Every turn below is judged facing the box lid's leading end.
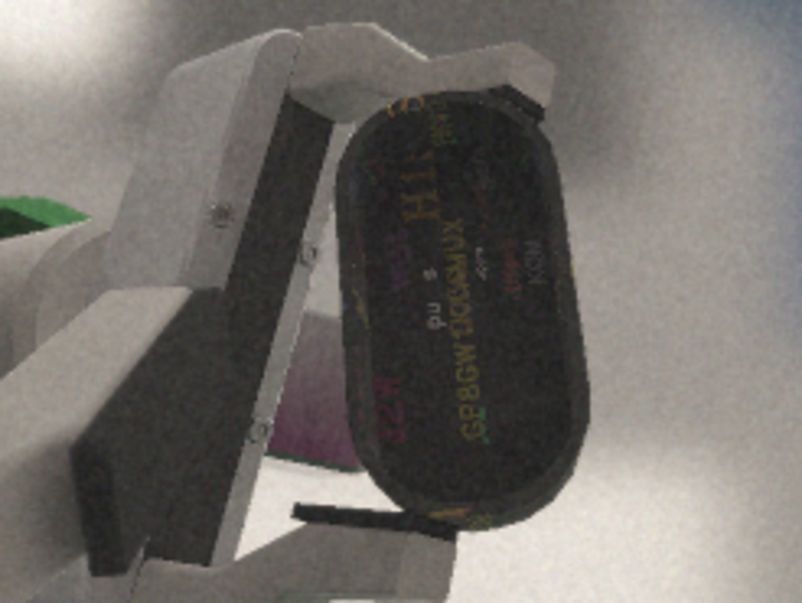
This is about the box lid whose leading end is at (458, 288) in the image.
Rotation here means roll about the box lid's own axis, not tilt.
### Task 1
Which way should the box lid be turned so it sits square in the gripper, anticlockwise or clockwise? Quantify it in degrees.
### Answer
18 degrees clockwise
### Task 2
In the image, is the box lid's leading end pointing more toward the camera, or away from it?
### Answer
Toward
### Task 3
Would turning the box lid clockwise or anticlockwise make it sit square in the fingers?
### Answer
Clockwise
